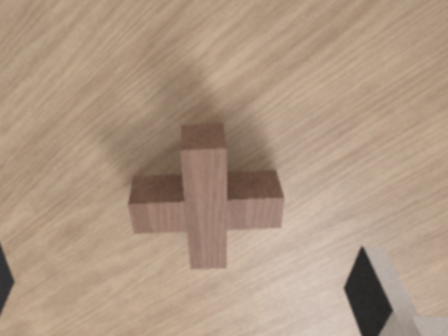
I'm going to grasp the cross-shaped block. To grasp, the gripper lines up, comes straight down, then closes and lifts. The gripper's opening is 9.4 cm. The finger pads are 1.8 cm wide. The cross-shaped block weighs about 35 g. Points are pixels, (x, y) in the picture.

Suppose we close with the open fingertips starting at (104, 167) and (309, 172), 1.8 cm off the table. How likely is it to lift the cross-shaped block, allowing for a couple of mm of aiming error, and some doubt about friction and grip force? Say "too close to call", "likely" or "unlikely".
likely
